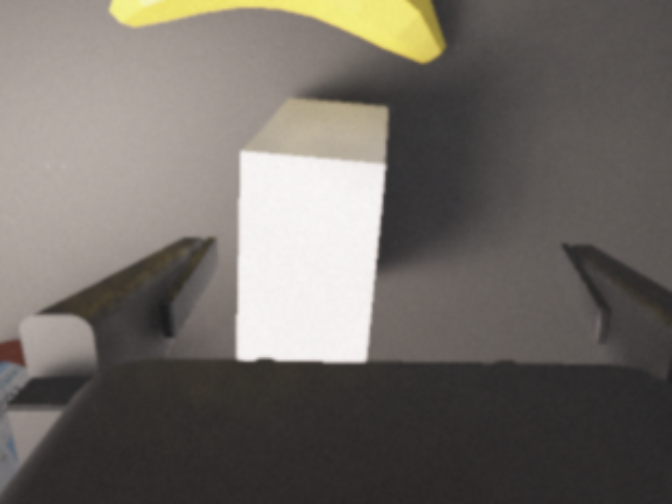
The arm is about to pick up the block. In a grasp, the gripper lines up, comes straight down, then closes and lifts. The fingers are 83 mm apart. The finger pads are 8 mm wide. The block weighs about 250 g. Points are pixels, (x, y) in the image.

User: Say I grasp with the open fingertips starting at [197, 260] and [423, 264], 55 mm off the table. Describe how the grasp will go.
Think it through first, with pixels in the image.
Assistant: Way in: clear.
The fingers overlap it by 15 mm from their tips.
Width at the pads: 45 mm
Once gripped, the pads press on it head-on.
Weight: about 250 g
Center of mass: [321, 228], 3 mm horizontally from the middle of where it's gripped
The pads can hold that.
Answer: It's held firmly, and lifts cleanly.
